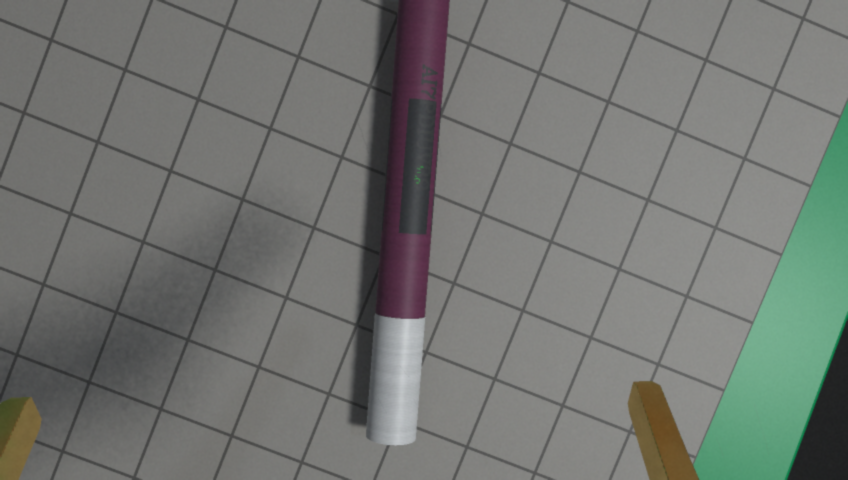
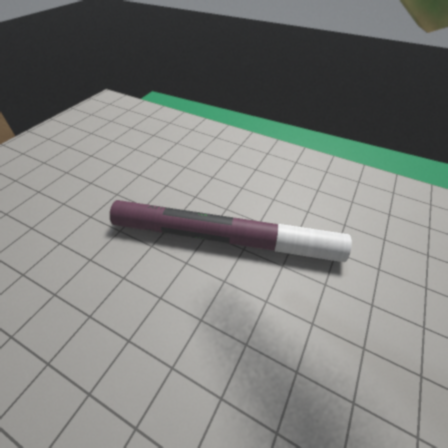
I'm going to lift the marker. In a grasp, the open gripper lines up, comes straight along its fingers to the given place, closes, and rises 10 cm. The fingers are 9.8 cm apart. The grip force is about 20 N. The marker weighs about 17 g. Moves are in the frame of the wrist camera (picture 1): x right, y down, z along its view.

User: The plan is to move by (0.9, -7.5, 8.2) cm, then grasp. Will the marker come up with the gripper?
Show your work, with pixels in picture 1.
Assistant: Open fingertips: (220, 64) and (582, 60)
Their height above the table: 4.2 cm
Way in: clear.
Between the pads: nothing. They close 3.0 cm short of it.
Answer: No
